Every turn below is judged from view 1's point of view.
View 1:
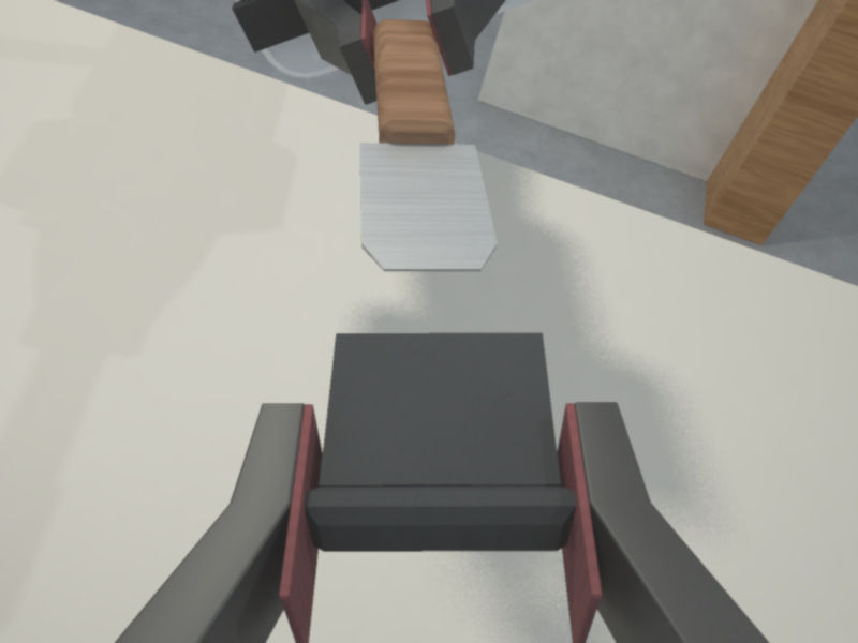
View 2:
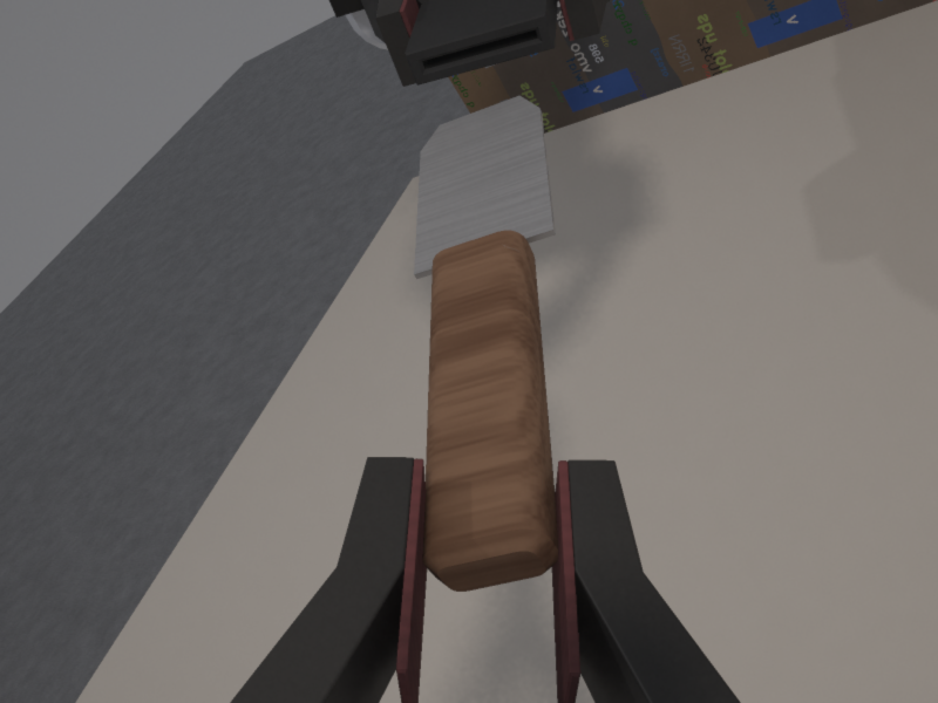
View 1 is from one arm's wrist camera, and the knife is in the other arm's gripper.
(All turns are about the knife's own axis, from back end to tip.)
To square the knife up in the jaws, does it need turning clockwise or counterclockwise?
counterclockwise
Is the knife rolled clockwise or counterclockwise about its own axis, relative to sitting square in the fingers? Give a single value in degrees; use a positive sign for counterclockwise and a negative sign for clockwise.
-22
